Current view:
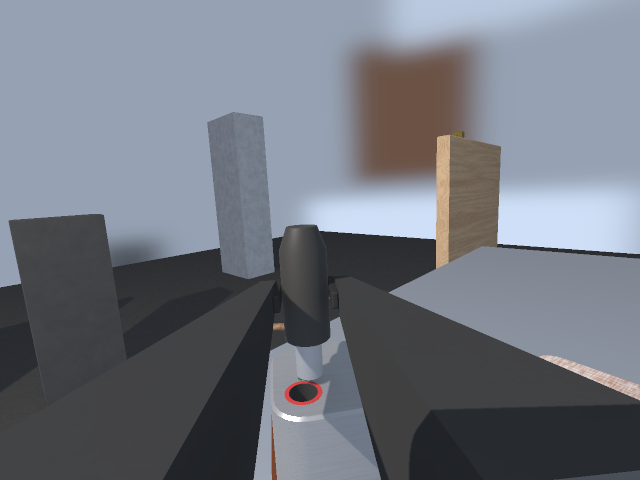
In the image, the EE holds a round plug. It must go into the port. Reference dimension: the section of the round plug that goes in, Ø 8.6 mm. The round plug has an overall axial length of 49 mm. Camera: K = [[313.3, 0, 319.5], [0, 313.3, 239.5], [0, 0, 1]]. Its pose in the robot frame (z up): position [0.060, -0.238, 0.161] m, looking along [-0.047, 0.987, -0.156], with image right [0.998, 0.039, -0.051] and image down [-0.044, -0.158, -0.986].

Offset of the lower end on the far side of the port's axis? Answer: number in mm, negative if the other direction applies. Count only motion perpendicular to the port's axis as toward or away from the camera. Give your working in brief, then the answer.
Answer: Lower end at [310, 376], port at [303, 392]
Gap along the axis ≈ 1.8 mm
Pushed straight in, it lands at [310, 381]
Its miss has a component of 10.6 px to the far side
Scale that way ≈ 1.93 px/mm
Offset = 10.6 / 1.93 = 5.5 mm
=> 5.5

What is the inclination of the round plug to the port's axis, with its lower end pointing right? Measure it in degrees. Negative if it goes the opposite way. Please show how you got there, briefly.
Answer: Lower end at [310, 376]
30 mm back along its center line: [305, 287]
If it were straight, that would be at [304, 287]
The difference has a component of 0.2 px right
At about 3.22 px/mm, that's 0.2 / 3.22 = 0.1 mm
Its top leans asin(0.1 / 30) = 0° that way
=> 0

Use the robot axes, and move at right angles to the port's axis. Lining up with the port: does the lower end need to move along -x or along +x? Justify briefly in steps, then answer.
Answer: Move right ≈ -2.5 mm, along [0.99, 0.12, 0.00]
Move to the far side ≈ -5.5 mm, along [-0.12, 0.99, 0.00]
x: -2.5 × 0.99 + -5.5 × -0.12 = -1.8 mm
=> -x

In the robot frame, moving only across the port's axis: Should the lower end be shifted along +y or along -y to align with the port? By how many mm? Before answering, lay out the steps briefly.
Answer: Move right ≈ -2.5 mm, along [0.99, 0.12, 0.00]
Move to the far side ≈ -5.5 mm, along [-0.12, 0.99, 0.00]
y: -2.5 × 0.12 + -5.5 × 0.99 = -5.7 mm
=> -y, 5.7 mm

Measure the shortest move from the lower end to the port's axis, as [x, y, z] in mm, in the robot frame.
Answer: [-1.8, -5.7, 0.0]

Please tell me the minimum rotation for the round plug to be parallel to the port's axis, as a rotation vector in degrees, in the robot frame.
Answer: [0, 0, 0]

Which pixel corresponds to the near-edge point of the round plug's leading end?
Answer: [310, 381]

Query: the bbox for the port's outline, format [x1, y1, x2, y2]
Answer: [288, 383, 318, 402]

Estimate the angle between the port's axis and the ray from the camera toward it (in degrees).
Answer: 55°

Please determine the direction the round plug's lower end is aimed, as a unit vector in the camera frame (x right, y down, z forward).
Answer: [0.05, 0.99, 0.16]

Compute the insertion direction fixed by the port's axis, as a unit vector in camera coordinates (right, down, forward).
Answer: [0.05, 0.99, 0.16]

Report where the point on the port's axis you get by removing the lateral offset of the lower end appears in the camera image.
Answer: [303, 387]
